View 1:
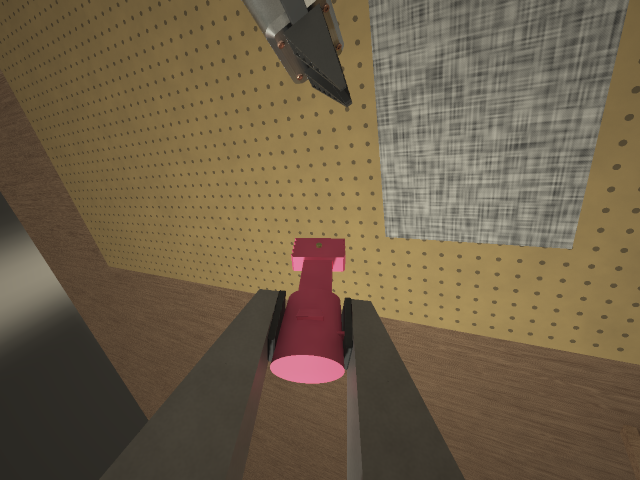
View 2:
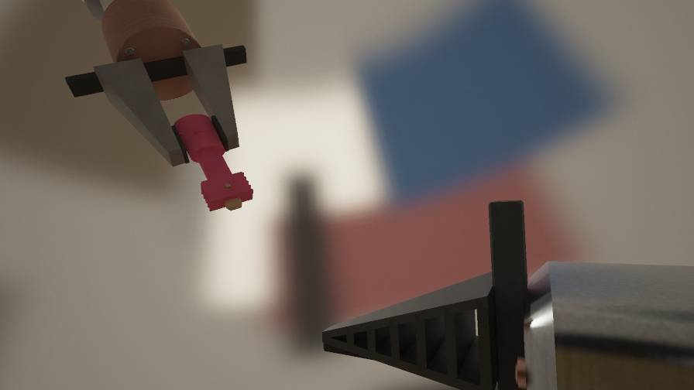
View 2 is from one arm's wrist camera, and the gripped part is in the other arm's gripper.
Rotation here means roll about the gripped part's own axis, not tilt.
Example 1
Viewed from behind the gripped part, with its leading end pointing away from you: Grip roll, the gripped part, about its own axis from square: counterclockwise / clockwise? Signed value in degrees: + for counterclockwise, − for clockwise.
7

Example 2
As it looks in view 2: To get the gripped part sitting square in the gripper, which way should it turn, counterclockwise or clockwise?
counterclockwise

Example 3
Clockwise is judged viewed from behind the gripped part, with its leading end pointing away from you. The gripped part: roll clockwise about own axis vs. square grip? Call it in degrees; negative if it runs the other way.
-7
